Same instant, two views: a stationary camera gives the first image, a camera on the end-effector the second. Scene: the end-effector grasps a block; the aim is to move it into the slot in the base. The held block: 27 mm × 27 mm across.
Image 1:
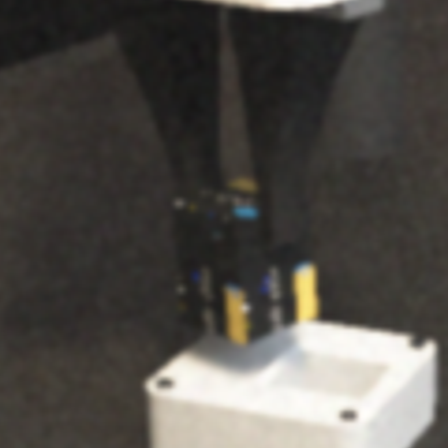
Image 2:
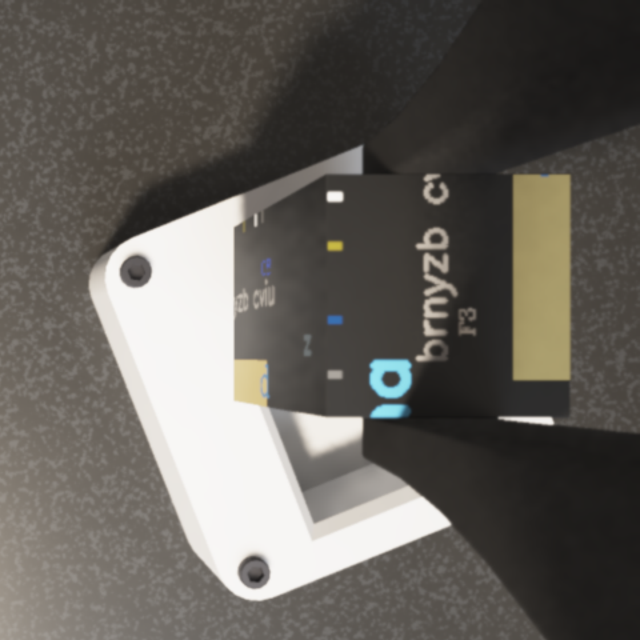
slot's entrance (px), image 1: (329, 369)
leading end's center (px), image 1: (248, 320)
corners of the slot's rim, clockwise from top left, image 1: (262, 381), (303, 343), (395, 357), (357, 396)
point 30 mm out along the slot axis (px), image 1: (328, 271)
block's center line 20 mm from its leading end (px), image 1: (243, 254)
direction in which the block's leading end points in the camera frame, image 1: [0.08, 0.91, 0.40]
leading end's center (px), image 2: (320, 314)
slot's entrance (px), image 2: (366, 418)
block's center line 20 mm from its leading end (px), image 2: (380, 305)
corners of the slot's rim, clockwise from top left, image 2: (258, 372), (414, 309), (473, 464), (318, 527)
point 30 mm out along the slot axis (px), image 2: (468, 445)
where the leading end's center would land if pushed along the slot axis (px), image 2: (286, 314)
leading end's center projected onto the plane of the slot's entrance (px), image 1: (250, 366)
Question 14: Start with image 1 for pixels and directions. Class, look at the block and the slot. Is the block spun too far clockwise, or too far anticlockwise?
clockwise
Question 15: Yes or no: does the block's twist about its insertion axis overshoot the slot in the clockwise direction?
Yes
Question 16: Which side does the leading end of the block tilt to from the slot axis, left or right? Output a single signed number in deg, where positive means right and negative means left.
3
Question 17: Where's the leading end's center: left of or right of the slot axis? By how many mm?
22.8 mm left
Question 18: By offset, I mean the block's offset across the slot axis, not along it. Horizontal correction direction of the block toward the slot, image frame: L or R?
R
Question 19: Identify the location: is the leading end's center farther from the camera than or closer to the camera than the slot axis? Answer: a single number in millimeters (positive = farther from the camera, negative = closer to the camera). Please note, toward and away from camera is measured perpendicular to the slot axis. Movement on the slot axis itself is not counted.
3.2
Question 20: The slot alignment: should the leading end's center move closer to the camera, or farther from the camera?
closer
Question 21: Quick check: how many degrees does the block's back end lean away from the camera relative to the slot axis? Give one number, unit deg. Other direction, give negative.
1
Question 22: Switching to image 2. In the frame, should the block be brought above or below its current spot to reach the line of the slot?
Below
